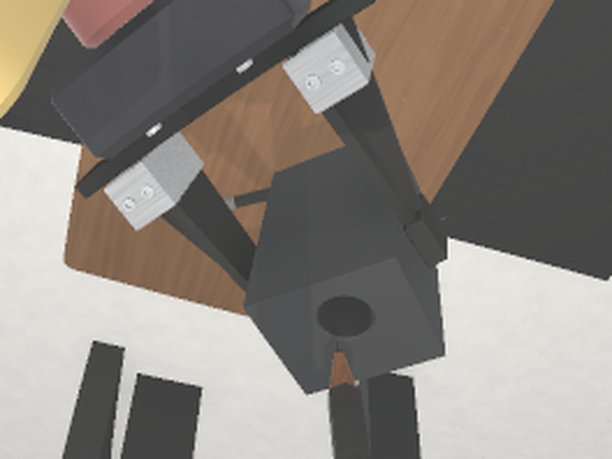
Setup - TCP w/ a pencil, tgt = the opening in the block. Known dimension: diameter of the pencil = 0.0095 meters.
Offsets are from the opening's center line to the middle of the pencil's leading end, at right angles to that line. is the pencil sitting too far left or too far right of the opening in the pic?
too far left
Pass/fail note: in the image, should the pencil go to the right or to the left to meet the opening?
To the right
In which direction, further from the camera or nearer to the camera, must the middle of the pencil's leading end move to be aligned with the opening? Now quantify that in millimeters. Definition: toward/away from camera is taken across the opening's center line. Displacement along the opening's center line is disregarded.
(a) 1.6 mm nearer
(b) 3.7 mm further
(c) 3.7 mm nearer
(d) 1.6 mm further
a
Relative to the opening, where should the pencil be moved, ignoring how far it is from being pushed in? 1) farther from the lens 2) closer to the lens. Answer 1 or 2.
2
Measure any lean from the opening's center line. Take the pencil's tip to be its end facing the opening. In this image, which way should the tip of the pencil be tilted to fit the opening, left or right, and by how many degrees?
Right, 7 degrees
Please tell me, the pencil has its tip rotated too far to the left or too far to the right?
Too far to the left.
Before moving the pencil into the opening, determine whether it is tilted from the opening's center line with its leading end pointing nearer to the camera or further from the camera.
further
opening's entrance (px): [345, 318]
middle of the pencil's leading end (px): [337, 343]
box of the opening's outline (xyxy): [317, 297, 373, 338]
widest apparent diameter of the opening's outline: 56 px
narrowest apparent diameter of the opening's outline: 41 px
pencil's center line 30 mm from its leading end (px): [346, 420]
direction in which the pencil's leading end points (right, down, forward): [-0.12, -0.58, 0.81]
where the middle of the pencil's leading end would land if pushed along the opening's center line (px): [338, 321]
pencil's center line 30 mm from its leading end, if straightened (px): [332, 426]
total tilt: 8 deg
